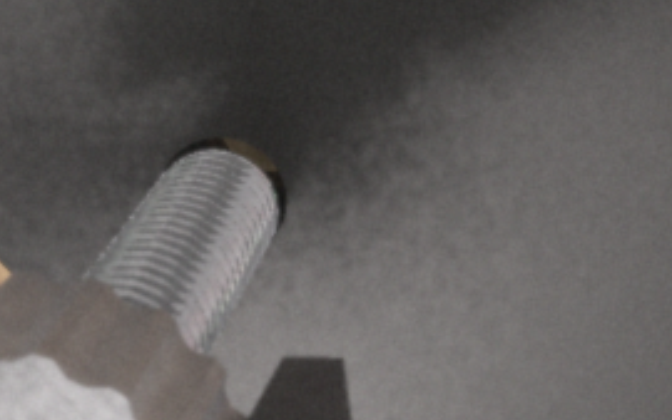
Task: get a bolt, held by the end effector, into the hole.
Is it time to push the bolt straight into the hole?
Yes. It's lined up and straight, so slide it straight in.
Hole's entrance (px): (223, 198)
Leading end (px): (218, 205)
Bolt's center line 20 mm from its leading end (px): (163, 290)
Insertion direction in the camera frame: [0.01, -0.27, 0.96]
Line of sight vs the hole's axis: 24°
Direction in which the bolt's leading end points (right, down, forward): [0.01, -0.27, 0.96]
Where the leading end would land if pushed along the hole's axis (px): (222, 198)
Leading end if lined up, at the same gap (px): (218, 205)
